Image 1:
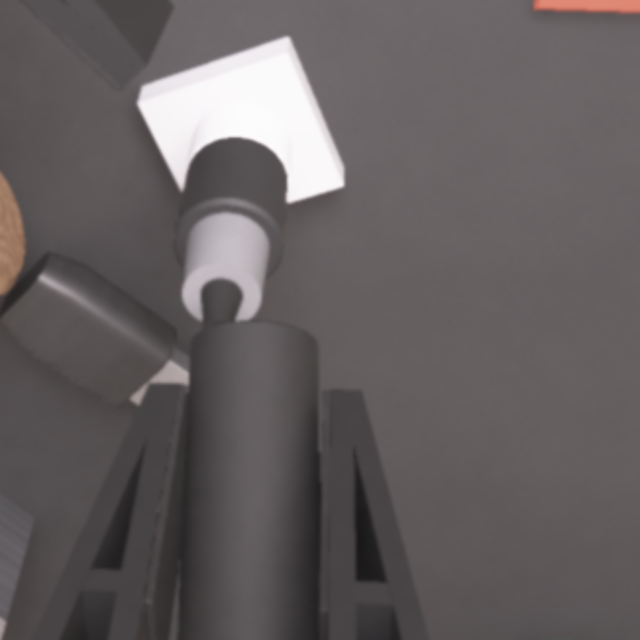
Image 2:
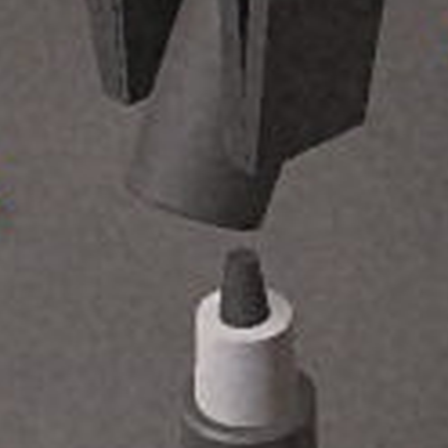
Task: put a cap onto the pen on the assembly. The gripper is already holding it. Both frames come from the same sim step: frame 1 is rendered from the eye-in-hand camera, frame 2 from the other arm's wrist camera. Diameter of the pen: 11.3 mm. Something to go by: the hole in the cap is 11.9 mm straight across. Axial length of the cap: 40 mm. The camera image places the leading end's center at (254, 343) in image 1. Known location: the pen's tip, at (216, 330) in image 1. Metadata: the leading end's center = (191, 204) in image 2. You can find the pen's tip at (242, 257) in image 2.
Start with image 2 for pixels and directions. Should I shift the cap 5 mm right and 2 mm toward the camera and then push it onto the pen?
Not yet. Swing the cap's tail end 21° left and 21° toward the camera, pivoting on its leading end. Then make that move, and push it straight on.
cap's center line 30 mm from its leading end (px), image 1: (249, 604)
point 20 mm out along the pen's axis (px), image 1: (201, 443)
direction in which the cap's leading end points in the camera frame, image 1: [0.02, -0.88, 0.47]
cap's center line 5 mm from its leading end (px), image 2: (206, 159)
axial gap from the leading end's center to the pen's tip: 5 mm
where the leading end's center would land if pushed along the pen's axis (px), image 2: (193, 247)
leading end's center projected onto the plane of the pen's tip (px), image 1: (256, 316)
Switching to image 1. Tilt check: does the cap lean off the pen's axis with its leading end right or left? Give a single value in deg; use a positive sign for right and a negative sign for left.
-5
